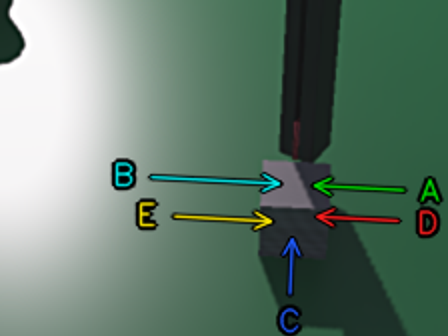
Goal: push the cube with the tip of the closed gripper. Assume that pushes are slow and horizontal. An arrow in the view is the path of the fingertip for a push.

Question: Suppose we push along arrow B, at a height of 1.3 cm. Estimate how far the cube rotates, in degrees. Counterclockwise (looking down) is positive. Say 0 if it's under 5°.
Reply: -33
